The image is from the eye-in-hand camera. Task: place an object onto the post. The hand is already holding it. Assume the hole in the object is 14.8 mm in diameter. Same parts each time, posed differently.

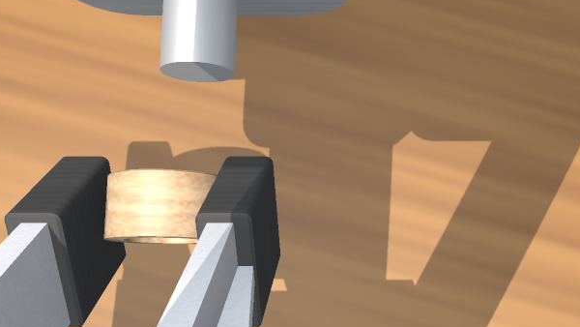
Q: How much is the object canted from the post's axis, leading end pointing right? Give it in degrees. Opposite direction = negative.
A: 0
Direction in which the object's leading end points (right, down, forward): [0.00, -0.99, 0.15]

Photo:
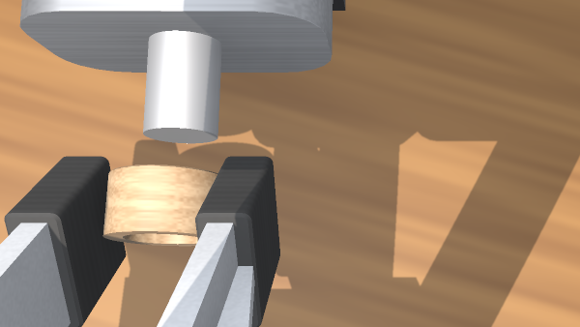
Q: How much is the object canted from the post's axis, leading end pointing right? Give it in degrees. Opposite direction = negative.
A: +1
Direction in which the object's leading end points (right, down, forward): [0.01, -0.98, 0.21]

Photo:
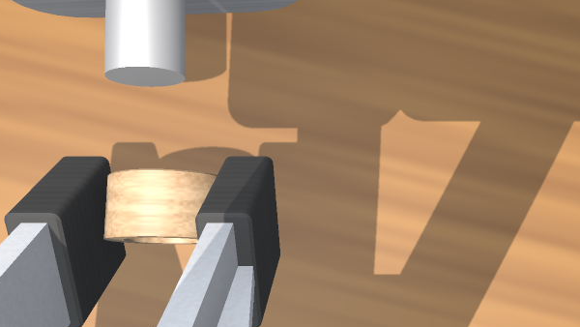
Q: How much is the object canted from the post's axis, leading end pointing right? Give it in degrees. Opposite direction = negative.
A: +2
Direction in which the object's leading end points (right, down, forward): [0.00, -0.99, 0.15]

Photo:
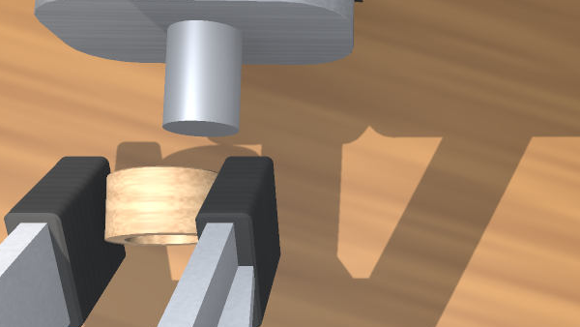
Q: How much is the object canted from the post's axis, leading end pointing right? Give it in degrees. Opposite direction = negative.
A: -2
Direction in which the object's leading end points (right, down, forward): [-0.04, -0.98, 0.19]

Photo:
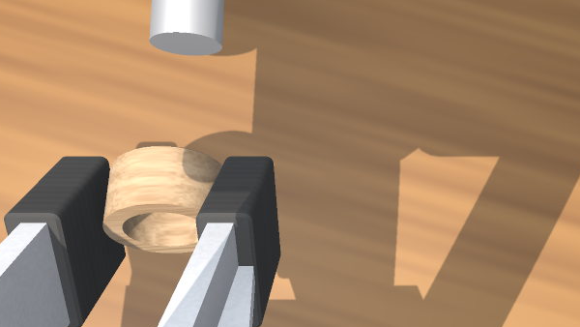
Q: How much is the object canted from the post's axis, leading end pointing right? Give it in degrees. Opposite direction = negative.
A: +2
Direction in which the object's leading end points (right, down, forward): [-0.07, -0.88, 0.48]

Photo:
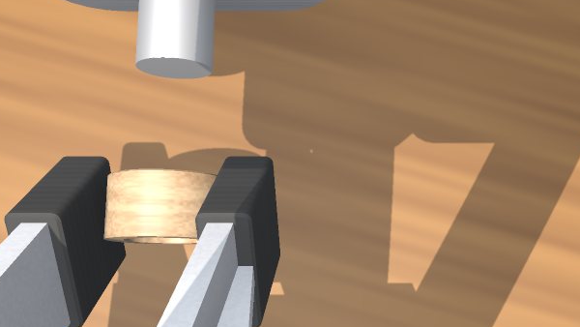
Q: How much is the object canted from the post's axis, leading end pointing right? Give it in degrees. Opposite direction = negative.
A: 0
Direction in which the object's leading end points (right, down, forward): [0.00, -0.99, 0.15]

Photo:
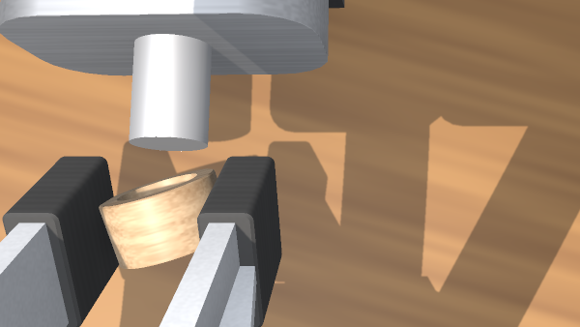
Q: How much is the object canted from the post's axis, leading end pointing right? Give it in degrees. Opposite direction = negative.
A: -21
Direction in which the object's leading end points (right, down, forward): [-0.26, -0.94, -0.19]

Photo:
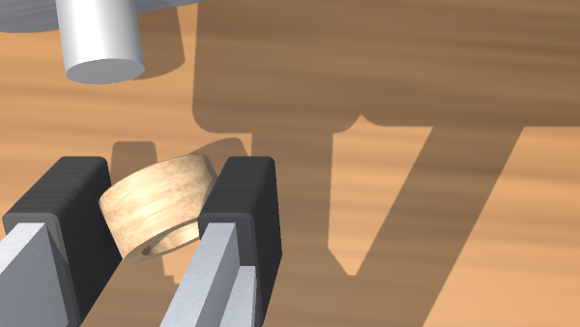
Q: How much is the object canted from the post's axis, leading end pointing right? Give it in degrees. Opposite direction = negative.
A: -15
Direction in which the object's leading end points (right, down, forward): [-0.45, -0.88, 0.14]
